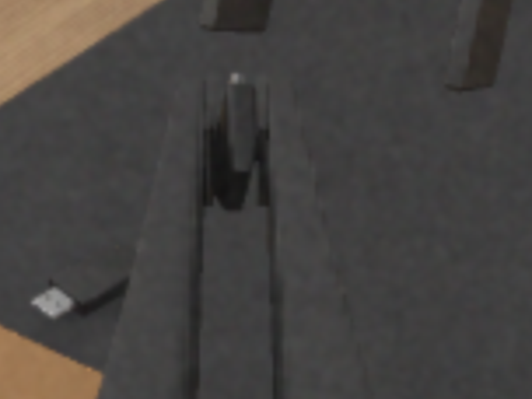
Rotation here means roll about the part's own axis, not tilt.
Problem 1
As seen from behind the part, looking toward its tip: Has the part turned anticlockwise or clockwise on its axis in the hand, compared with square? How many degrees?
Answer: clockwise, 12°
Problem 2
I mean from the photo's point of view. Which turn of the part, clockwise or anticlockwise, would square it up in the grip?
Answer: anticlockwise
